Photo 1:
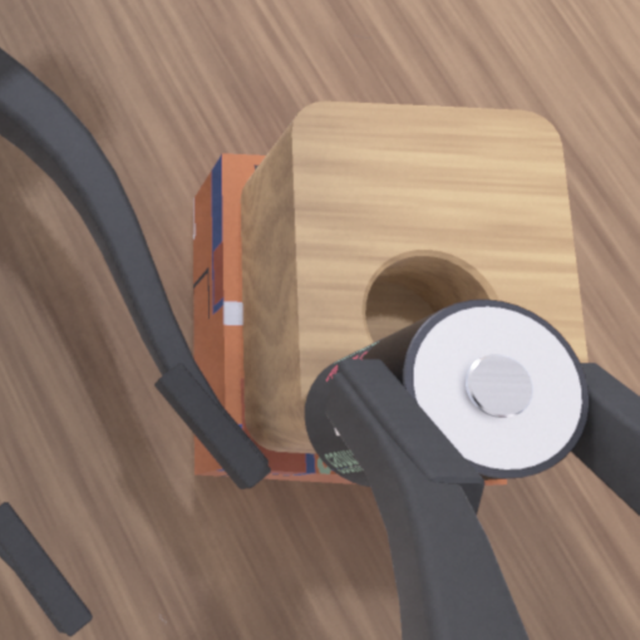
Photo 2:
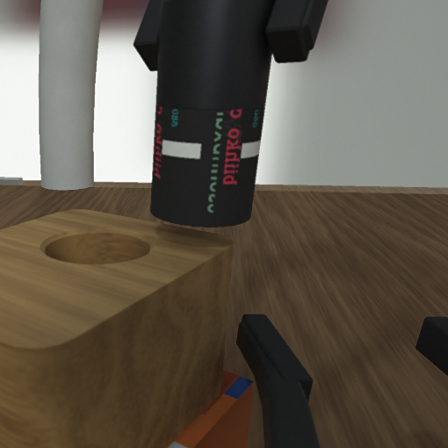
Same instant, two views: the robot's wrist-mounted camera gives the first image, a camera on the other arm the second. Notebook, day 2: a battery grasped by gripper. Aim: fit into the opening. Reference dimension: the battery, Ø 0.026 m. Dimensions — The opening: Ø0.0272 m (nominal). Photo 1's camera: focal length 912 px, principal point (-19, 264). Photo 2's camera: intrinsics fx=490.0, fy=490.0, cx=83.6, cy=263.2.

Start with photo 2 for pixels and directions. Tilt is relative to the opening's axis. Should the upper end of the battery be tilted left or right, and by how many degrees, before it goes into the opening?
Left, 2 degrees
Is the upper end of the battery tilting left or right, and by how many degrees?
Right, 2 degrees
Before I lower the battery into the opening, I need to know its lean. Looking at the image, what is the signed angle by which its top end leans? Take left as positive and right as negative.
-2°
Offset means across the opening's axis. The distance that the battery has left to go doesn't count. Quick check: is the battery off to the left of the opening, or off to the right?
It's off to the right.
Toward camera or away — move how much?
10 mm toward the camera.
